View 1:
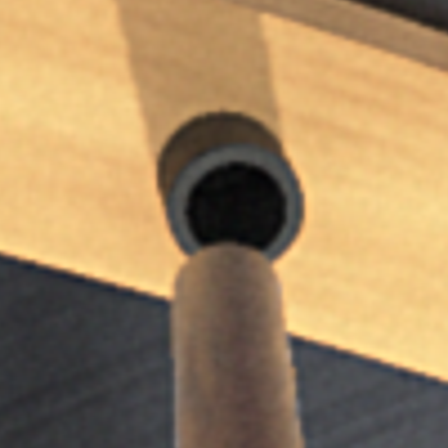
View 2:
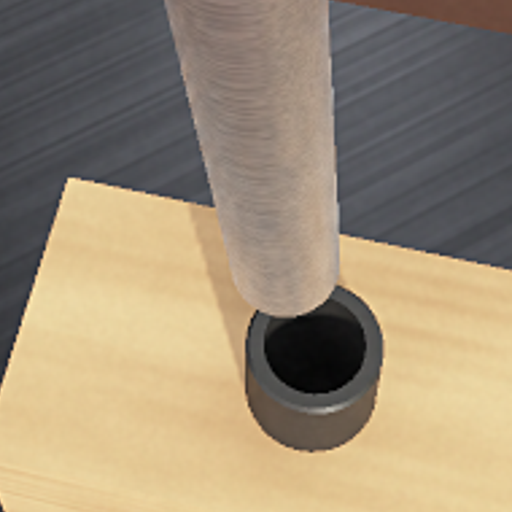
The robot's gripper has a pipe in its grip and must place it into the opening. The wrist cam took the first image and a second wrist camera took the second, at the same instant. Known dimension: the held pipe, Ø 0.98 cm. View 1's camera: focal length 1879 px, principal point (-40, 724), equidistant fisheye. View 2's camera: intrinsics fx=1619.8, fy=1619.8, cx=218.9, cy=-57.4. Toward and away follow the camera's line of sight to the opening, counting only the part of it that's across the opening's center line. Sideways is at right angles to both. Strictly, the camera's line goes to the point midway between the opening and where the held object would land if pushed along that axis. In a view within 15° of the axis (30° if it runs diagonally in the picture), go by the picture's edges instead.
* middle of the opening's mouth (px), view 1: (236, 210)
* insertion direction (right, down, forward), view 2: [0.02, 0.57, 0.82]
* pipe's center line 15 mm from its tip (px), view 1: (233, 377)
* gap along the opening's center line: 0.0217 m
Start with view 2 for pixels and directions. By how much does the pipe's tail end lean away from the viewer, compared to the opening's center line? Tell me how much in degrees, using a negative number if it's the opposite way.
-7
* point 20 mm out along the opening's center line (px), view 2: (321, 262)
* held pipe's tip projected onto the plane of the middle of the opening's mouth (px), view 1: (202, 216)
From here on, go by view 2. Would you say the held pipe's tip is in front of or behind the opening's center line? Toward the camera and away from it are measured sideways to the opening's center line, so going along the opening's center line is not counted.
in front
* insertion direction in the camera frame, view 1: [0.01, -0.56, 0.83]
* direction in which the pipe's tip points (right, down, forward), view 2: [0.08, 0.47, 0.88]
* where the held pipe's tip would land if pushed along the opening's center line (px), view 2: (281, 351)
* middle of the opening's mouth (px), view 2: (314, 343)
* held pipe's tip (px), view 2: (285, 263)
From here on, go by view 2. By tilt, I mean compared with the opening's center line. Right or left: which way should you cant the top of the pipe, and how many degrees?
Right, 3 degrees
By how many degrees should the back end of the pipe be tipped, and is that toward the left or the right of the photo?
3°, toward the right.
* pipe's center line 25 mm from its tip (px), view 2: (270, 164)
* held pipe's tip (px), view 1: (226, 293)
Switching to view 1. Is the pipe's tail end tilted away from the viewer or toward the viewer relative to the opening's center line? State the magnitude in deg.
5° away
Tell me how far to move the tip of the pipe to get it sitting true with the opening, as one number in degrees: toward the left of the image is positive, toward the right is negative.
6°
